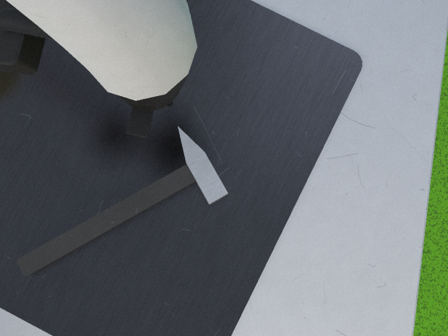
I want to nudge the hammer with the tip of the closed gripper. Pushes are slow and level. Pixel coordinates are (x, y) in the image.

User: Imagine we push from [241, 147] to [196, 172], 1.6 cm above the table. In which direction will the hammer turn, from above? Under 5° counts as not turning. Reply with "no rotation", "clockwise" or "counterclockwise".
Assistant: no rotation
